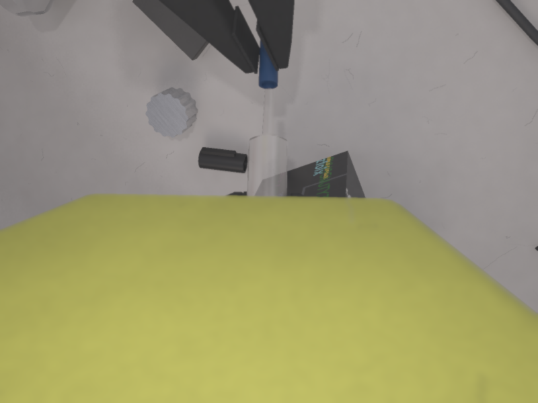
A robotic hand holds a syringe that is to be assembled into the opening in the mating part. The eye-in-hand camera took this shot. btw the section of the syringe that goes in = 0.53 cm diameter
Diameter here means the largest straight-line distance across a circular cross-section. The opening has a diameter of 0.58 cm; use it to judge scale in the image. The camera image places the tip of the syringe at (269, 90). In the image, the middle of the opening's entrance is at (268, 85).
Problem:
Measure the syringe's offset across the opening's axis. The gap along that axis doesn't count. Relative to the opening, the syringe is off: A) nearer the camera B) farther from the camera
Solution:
A
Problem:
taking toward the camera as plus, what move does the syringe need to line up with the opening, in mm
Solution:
-4.3 mm
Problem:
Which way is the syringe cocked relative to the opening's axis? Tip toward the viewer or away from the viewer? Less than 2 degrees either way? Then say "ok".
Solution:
ok
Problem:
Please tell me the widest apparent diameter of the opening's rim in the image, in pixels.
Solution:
13 px
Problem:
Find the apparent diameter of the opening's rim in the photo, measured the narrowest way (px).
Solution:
6 px
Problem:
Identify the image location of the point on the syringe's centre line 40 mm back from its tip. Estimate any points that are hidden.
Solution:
(267, 179)
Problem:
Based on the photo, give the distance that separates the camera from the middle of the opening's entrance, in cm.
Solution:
18.2 cm
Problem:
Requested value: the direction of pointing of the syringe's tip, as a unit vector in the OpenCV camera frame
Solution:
[0.02, -0.99, 0.16]
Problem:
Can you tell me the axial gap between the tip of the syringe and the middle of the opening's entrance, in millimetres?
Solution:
4.6 mm
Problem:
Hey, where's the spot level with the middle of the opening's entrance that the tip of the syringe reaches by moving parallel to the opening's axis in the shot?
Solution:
(269, 80)
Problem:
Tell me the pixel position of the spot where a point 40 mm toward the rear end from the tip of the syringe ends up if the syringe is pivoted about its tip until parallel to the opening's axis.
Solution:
(266, 179)
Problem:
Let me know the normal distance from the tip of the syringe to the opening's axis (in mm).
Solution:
4.4 mm
